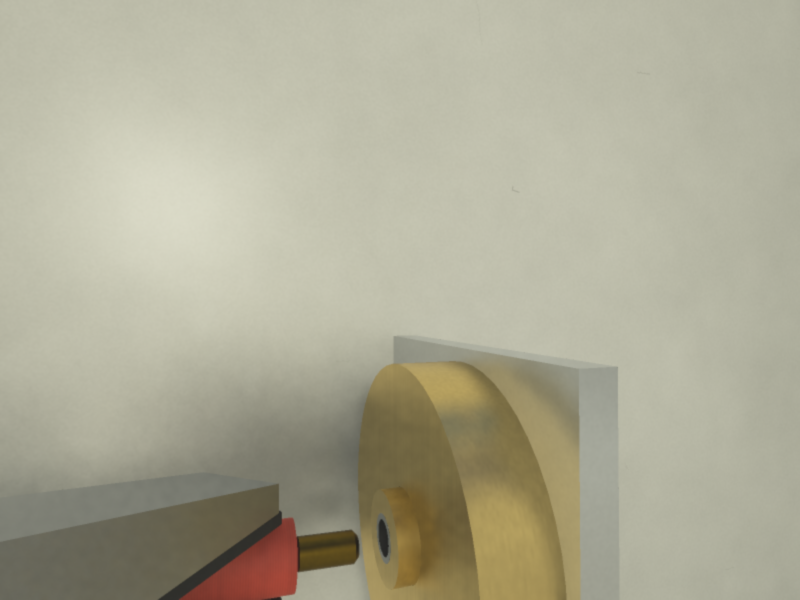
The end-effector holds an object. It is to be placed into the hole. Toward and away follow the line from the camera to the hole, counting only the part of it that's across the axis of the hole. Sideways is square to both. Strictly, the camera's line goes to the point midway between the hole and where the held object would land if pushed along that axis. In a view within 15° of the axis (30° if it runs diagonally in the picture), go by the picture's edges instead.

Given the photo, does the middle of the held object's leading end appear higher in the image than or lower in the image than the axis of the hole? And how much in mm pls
0.6 mm lower

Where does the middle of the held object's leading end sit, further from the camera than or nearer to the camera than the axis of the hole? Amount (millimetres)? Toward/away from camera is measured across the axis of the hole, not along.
0.3 mm nearer
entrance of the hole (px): (383, 537)
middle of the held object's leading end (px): (356, 546)
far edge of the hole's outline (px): (379, 538)
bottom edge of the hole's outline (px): (385, 557)
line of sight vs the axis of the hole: 74 degrees
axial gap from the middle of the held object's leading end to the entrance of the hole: 5.1 mm
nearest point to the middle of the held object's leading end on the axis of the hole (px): (356, 542)
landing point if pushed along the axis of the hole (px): (384, 541)
